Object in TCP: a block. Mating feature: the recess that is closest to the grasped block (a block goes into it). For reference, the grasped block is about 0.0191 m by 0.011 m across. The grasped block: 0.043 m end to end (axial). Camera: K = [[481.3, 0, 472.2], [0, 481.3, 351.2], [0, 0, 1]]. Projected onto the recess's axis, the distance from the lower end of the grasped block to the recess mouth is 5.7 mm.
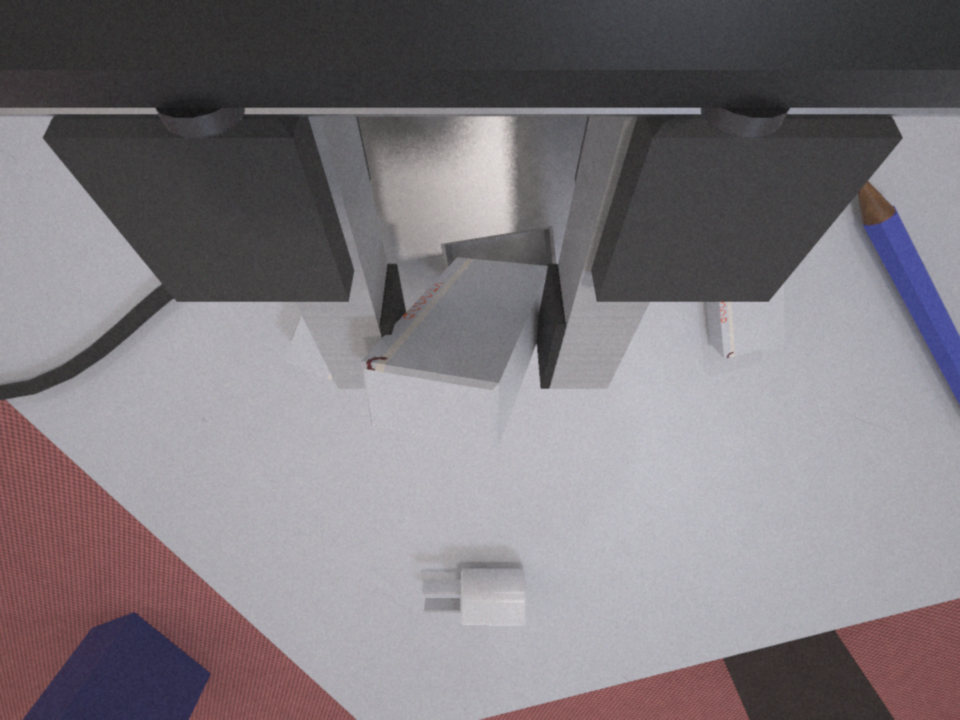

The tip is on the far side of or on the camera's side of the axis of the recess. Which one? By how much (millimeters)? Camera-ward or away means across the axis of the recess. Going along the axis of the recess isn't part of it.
Far side, 1.5 mm
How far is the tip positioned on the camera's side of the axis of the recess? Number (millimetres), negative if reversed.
-1.5
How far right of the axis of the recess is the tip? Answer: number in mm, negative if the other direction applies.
0.0
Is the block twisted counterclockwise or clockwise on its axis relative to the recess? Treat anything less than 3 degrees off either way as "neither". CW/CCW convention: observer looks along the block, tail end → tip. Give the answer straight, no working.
Clockwise
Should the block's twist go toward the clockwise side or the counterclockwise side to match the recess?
counterclockwise
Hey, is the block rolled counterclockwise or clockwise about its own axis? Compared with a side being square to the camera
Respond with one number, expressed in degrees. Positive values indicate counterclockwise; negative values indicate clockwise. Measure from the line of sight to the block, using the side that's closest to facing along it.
28
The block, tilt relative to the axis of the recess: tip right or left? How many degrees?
Right, 16 degrees
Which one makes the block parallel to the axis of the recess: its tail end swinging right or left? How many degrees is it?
Right, 16 degrees
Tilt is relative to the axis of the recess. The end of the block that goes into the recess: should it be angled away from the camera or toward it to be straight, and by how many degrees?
Away from the camera, 2°
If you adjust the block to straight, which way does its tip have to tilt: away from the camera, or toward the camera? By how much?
Away from the camera, 2 degrees
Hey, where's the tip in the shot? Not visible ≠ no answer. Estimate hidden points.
(502, 285)
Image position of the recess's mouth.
(501, 270)
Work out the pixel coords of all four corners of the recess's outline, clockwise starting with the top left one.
(444, 246), (549, 229), (555, 293), (456, 308)
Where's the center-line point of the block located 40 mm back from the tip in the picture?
(435, 396)
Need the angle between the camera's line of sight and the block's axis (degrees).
27 degrees
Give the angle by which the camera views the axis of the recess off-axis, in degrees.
17 degrees
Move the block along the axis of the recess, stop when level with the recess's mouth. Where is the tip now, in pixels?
(501, 277)
